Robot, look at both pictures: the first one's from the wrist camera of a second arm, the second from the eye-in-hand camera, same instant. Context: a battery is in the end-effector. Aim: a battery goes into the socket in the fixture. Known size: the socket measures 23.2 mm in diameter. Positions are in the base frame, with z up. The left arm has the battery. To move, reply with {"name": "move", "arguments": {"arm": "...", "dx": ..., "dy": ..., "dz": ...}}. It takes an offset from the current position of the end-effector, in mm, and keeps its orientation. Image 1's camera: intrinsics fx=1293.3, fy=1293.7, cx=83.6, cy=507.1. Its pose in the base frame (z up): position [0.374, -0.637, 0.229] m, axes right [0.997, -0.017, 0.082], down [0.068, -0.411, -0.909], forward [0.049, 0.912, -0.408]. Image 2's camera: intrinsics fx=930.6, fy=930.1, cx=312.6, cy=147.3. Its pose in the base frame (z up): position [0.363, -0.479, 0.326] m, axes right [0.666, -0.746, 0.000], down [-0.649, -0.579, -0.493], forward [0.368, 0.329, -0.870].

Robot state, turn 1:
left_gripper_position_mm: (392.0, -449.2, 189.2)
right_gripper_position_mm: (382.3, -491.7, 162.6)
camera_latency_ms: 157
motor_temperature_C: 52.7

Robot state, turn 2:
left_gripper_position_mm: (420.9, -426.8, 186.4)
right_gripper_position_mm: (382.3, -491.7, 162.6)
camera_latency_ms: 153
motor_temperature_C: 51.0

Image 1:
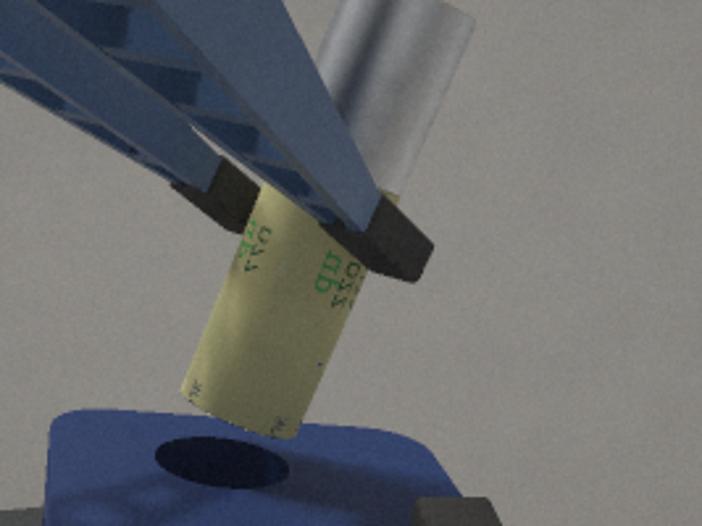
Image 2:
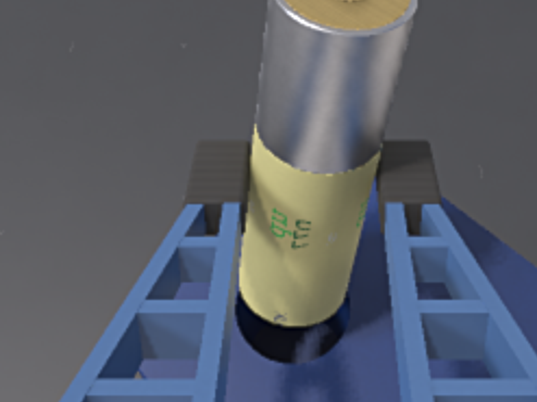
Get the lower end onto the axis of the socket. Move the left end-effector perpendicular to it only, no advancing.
{"name": "move", "arguments": {"arm": "left", "dx": -1.8, "dy": -1.5, "dz": 0.0}}

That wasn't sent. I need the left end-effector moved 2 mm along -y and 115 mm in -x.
{"name": "move", "arguments": {"arm": "left", "dx": -115.0, "dy": -2.0, "dz": 0.0}}

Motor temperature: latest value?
51.0 C
